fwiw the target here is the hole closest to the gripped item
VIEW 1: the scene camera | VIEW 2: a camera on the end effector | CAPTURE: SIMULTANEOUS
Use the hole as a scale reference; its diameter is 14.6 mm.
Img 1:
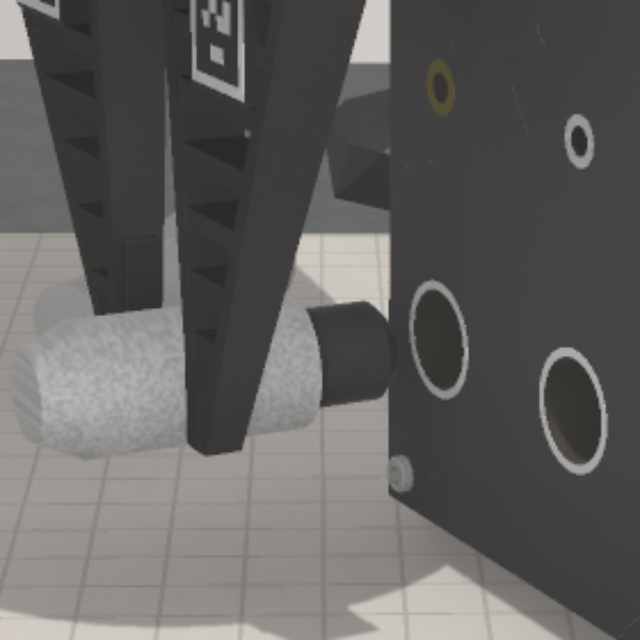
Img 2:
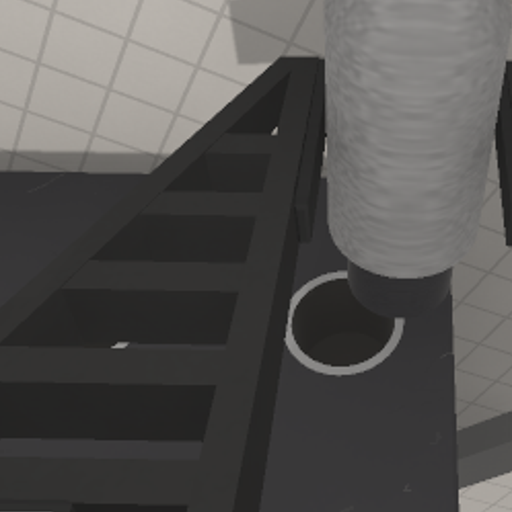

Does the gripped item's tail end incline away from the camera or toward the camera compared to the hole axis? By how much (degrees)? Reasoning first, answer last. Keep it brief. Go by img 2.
Tip at [399, 284]
30 mm back along its center line: [410, 124]
If it were straight, that would be at [400, 124]
The difference has a component of 0.5 px toward the camera
At about 5.74 px/mm, that's 0.5 / 5.74 = 0.1 mm
Its tail end leans asin(0.1 / 30) = 0° that way
Answer: 0°
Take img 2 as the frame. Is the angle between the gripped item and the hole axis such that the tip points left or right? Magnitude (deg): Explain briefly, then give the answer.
Tip at [399, 284]
30 mm back along its center line: [410, 124]
If it were straight, that would be at [400, 124]
The difference has a component of 10.2 px right
At about 8.64 px/mm, that's 10.2 / 8.64 = 1.2 mm
Its tail end leans asin(1.2 / 30) = 2° that way, so its tip points left
Answer: Left, 2°
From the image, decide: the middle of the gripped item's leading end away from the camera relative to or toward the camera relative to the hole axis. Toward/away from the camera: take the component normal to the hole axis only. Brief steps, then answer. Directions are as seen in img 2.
Img 2: tip at [399, 284], hole at [343, 320]
Img 1: tip at [382, 348], hole at [438, 339]
Let g be the gap along the axis, d the offset away from img 2's camera, and s the offset to the right in img 2
s ≈ 7.9 mm
In img 2 it looks 4.1 mm out along the axis: 0.57 g + 0.82 d - 0.05 s = 4.1
In img 1 it looks 8.2 mm out along the axis: 0.88 g + 0.12 d + 0.45 s = 8.2
Solving: g = 5.0 mm, d = 2.0 mm
Answer: Away
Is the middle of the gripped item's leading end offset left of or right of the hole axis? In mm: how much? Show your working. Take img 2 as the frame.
Tip at [399, 284], hole at [343, 320]
Gap along the axis ≈ 4.9 mm
Pushed straight in, it lands at [398, 305]
Its miss has a component of 55.8 px right
Scale that way ≈ 7.03 px/mm
Offset = 55.8 / 7.03 = 7.9 mm
Answer: Right, 7.9 mm
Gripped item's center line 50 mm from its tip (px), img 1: [49, 393]
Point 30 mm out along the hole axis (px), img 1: [247, 368]
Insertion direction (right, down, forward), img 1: [0.84, -0.16, 0.52]
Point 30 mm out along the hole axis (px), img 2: [332, 169]
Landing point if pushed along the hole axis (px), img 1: [412, 344]
